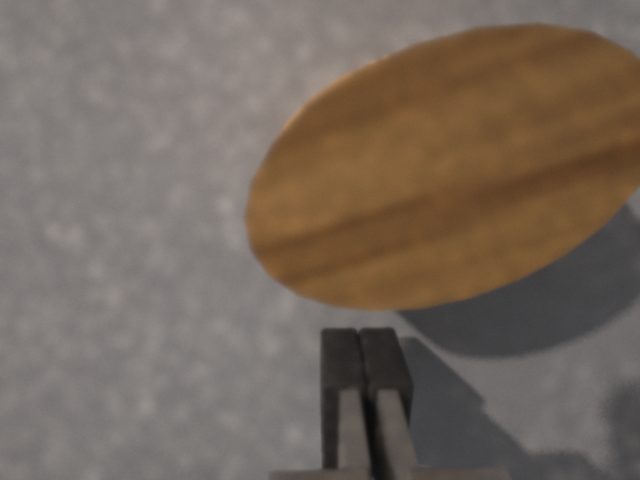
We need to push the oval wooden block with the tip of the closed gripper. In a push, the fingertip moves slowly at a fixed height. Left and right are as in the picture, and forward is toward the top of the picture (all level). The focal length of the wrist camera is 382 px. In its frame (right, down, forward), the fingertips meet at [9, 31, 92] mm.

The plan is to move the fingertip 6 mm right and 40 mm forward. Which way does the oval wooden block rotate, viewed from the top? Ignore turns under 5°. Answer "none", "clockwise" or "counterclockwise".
none

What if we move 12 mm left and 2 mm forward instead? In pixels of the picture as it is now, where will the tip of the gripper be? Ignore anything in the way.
[304, 365]

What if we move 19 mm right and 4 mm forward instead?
[435, 356]
